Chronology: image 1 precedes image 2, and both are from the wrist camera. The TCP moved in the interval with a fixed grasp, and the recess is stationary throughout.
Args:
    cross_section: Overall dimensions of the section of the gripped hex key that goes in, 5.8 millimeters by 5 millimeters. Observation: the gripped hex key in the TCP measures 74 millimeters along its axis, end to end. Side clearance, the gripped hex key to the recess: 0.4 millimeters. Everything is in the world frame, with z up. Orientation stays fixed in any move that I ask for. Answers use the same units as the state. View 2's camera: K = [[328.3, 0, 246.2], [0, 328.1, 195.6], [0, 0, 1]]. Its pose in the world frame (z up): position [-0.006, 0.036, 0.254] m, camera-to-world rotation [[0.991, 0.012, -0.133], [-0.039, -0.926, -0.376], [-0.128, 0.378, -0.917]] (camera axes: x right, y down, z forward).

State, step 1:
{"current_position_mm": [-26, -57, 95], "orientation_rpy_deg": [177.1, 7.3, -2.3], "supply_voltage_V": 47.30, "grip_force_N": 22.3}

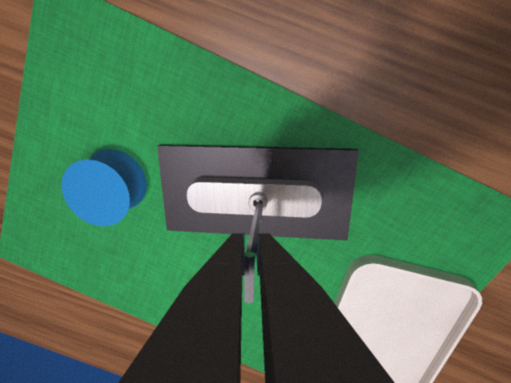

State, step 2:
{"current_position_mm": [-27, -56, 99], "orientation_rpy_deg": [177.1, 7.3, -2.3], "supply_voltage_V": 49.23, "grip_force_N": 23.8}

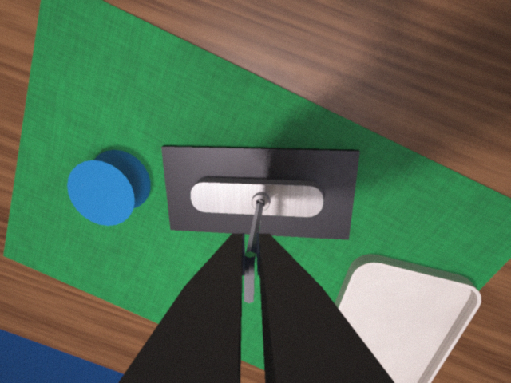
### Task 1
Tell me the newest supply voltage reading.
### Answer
49.23 V
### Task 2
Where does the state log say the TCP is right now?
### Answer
[-27, -56, 99]
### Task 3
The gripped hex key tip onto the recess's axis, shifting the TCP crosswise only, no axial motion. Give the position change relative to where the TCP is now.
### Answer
[0, 1, 0]
